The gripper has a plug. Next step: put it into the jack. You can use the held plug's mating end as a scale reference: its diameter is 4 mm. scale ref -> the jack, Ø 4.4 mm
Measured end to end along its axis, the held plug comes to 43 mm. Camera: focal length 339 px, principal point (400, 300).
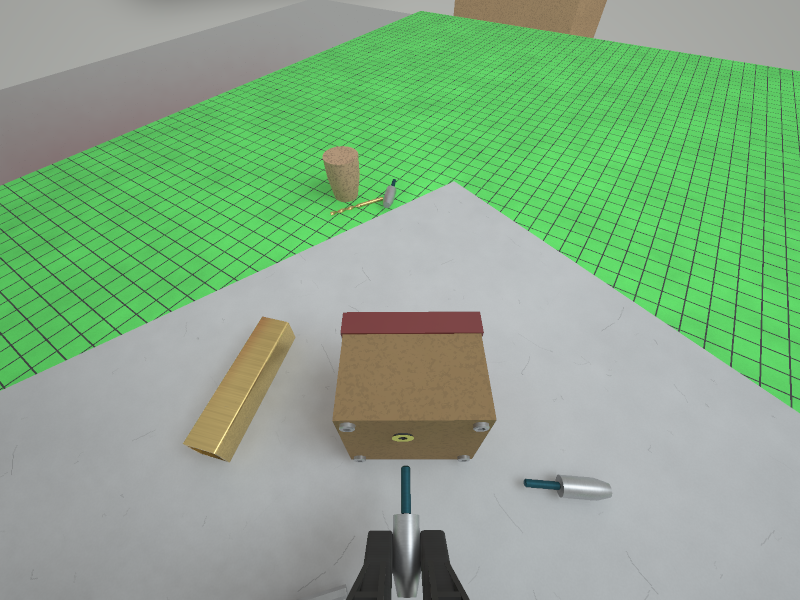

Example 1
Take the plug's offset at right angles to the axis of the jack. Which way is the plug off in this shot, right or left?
It's off to the right.

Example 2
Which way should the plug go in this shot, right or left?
It should go left.
